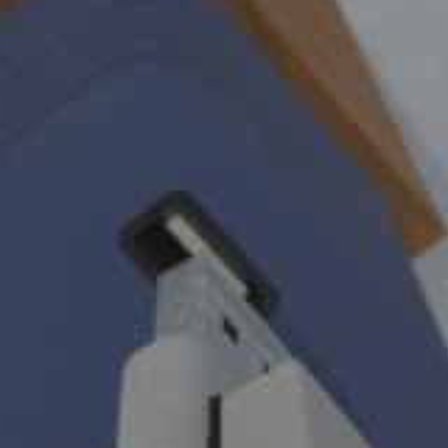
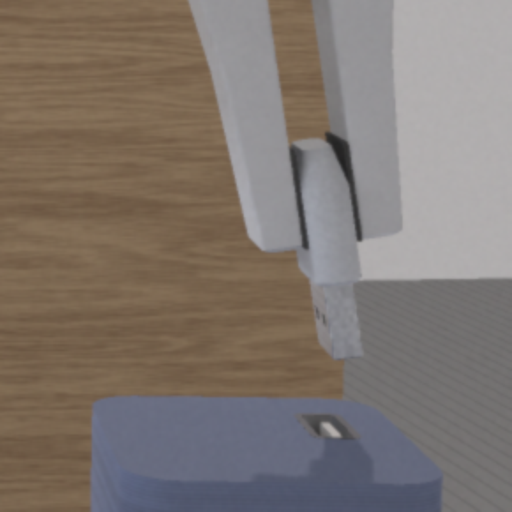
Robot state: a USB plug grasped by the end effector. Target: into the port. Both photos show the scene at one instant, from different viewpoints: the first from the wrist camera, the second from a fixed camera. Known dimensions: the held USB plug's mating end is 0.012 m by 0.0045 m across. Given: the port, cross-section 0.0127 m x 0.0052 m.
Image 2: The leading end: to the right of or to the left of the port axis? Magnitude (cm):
right, 0.2 cm

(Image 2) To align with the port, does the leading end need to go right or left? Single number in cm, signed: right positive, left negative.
-0.2

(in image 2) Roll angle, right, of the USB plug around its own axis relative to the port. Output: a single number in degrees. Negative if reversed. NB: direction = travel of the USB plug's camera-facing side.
-2

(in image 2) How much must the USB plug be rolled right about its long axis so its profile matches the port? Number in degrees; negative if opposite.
2

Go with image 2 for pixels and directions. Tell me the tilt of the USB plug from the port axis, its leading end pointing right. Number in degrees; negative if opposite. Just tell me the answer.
9

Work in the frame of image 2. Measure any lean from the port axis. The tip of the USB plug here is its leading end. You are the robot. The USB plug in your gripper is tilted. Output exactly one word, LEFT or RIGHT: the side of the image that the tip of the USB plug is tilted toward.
RIGHT

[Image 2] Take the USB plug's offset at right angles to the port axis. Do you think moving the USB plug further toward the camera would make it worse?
No

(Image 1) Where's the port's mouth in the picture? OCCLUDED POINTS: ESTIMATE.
(200, 270)

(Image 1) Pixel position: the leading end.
(225, 316)

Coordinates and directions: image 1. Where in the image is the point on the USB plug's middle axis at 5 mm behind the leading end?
(225, 361)

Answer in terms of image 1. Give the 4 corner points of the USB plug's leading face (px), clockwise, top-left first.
(156, 276), (204, 248), (292, 355), (245, 382)

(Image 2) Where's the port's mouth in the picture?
(326, 426)

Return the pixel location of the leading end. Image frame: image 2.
(340, 350)

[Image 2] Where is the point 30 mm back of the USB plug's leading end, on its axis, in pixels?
(313, 159)

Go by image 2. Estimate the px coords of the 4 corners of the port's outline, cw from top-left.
(300, 415), (333, 415), (354, 437), (319, 436)

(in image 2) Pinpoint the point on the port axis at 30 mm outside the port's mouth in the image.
(332, 233)

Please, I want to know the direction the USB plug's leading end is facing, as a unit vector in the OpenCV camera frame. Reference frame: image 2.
[0.16, 0.98, 0.08]

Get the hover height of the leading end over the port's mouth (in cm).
1.1 cm

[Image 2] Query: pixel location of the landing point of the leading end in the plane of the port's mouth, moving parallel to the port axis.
(338, 422)

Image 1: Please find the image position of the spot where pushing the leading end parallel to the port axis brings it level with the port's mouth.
(206, 236)

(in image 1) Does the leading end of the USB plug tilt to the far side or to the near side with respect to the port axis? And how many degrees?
near side, 4°

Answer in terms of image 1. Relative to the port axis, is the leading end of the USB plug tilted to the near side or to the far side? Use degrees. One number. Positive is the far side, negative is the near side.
-4
